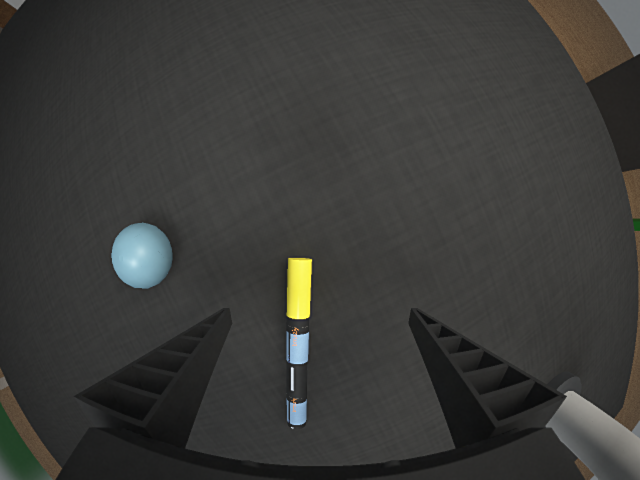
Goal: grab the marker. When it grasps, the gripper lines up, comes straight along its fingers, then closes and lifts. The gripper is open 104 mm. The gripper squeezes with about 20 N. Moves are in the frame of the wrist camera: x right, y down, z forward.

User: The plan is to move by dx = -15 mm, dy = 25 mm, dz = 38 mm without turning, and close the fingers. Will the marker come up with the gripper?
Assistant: Yes.

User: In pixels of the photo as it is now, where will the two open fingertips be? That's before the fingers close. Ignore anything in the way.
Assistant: (230, 332) and (370, 334)

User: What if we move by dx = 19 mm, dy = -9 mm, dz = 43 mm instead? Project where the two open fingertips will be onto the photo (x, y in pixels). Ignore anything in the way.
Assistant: (274, 288) and (414, 286)

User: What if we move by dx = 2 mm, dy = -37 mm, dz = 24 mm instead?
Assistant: (243, 251) and (401, 251)

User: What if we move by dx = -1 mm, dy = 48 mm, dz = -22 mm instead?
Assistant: (226, 404) and (412, 404)

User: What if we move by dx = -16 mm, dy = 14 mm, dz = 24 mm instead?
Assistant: (222, 323) and (374, 326)
